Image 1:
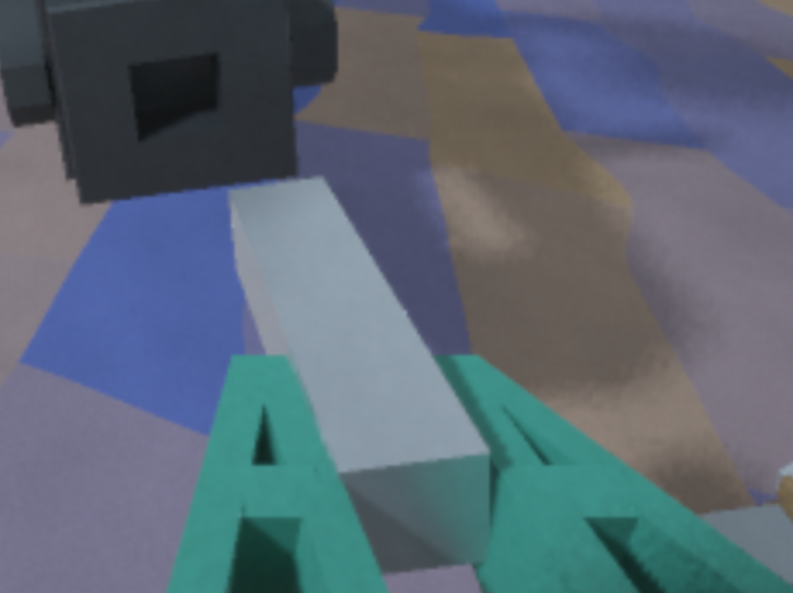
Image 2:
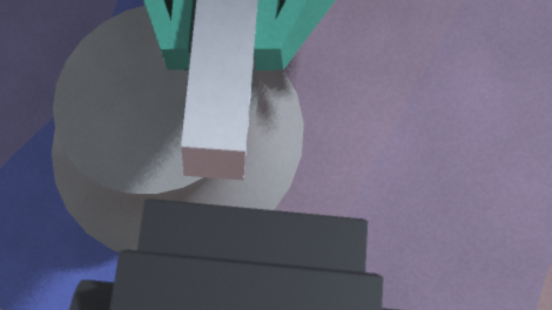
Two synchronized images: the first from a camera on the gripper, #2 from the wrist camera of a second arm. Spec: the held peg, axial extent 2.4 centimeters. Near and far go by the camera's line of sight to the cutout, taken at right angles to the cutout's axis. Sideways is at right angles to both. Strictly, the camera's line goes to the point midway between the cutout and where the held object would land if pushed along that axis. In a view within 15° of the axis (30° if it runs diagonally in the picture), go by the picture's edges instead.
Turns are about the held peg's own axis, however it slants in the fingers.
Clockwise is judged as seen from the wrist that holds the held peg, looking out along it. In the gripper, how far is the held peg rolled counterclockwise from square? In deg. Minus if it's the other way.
9
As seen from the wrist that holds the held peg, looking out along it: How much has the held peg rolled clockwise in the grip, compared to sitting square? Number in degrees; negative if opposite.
-9
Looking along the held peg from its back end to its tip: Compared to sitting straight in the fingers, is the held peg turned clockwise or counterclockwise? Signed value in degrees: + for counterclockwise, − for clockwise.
9
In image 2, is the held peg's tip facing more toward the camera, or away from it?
toward
